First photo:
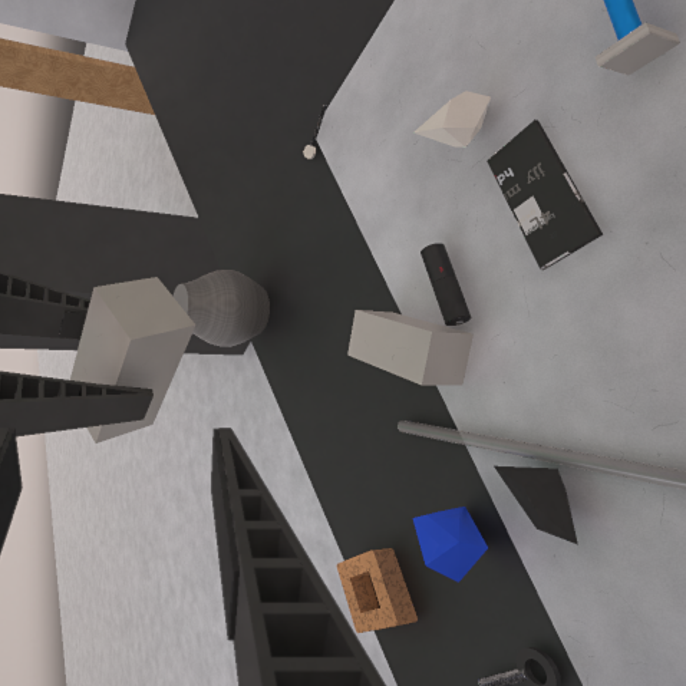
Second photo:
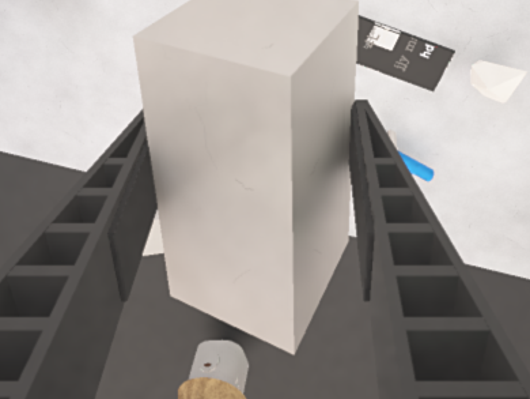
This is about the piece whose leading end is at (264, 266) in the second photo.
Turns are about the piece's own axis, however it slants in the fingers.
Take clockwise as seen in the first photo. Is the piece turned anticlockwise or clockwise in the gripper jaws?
Anticlockwise
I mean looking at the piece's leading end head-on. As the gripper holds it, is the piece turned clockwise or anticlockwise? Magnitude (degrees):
Anticlockwise, 25 degrees
